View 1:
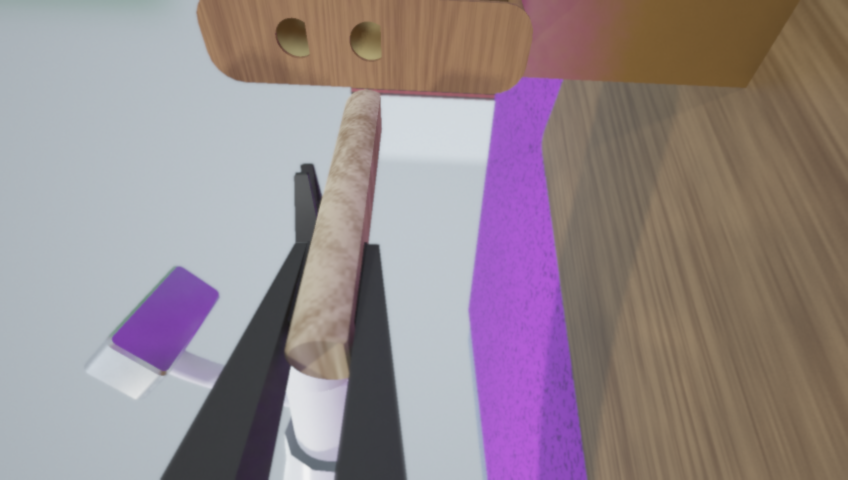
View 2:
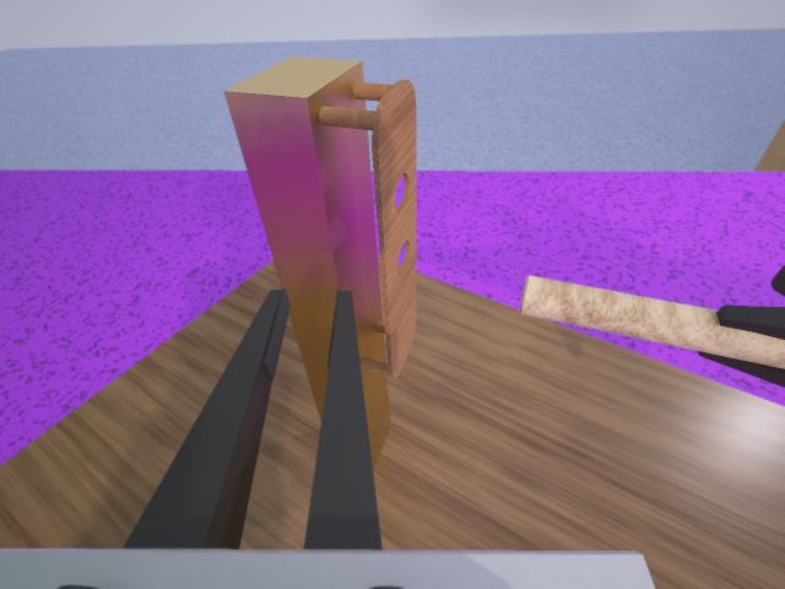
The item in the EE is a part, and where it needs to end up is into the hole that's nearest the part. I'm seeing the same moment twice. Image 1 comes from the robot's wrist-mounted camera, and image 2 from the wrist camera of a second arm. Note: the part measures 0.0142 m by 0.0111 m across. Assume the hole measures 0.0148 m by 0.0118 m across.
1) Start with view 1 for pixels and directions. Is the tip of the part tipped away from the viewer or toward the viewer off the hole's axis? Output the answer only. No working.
away
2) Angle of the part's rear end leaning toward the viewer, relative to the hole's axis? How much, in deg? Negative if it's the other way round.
+2
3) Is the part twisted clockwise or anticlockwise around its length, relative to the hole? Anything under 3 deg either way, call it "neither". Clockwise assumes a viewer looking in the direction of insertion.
neither
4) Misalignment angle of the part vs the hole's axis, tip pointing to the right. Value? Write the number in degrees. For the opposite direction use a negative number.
-1
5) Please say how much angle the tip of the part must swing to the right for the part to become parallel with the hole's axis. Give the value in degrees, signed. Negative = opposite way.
+1
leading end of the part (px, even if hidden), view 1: [368, 110]
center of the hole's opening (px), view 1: [369, 42]
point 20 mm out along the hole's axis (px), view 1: [363, 67]
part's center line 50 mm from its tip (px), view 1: [349, 221]
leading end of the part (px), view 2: [522, 294]
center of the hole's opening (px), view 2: [403, 259]
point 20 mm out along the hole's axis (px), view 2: [455, 269]
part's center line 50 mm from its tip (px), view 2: [679, 325]
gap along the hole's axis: 45.2 mm
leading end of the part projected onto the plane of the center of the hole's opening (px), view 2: [403, 270]
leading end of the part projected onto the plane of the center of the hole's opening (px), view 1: [381, 46]
